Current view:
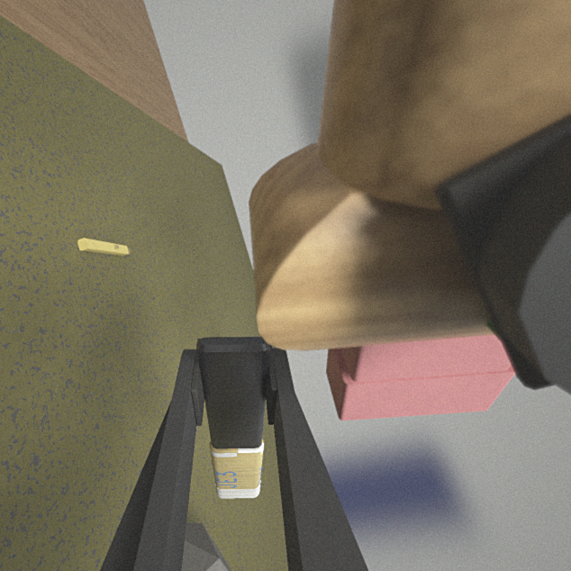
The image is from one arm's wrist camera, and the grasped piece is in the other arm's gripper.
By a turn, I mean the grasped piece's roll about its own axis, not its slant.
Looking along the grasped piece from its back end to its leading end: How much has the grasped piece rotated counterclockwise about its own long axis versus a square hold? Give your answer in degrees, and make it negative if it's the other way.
10
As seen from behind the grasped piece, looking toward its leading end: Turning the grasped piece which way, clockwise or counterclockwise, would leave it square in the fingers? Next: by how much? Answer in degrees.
clockwise, 10 degrees
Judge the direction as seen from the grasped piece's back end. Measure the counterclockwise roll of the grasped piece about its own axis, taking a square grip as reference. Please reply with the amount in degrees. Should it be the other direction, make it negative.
10
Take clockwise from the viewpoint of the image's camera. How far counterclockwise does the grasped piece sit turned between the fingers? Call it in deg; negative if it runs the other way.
10
